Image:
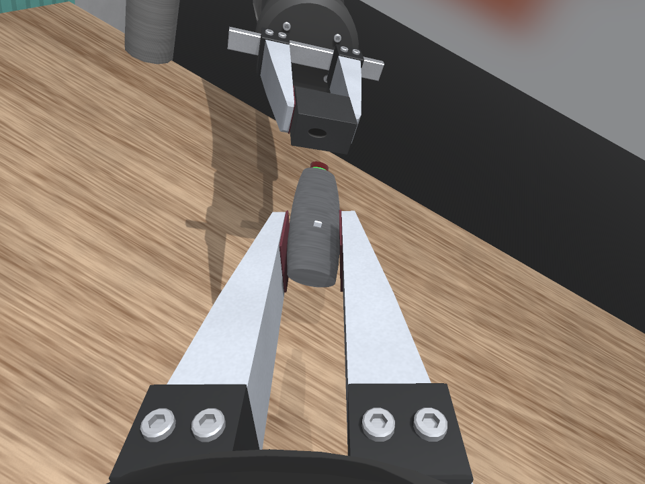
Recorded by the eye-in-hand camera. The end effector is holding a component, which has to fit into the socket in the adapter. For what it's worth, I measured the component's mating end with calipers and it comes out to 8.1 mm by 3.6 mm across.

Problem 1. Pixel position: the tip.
(319, 165)

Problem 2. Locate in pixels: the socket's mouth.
(317, 133)

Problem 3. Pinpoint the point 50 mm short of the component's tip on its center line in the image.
(315, 221)

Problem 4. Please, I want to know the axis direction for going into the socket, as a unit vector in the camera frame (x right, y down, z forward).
[-0.10, -0.72, 0.69]

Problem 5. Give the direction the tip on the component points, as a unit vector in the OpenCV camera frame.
[0.02, -0.55, 0.84]

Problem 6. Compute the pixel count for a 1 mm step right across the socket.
2.0

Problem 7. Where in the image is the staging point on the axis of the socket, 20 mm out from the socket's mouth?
(321, 156)

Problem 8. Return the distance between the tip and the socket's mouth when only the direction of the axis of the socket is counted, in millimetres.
28 mm

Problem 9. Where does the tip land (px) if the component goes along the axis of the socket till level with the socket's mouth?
(314, 132)

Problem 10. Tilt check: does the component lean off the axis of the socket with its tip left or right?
right

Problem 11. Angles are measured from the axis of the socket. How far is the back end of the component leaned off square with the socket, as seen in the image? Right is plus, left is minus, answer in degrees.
-5°

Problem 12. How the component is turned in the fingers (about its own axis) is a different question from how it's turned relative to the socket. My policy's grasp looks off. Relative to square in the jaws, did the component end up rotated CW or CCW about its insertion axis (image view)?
CW

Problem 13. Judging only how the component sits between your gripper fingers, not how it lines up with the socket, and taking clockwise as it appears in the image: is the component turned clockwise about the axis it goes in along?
Yes

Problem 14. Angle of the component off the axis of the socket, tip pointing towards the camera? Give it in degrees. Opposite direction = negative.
-14

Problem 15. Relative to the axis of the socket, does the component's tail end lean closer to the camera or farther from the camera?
closer
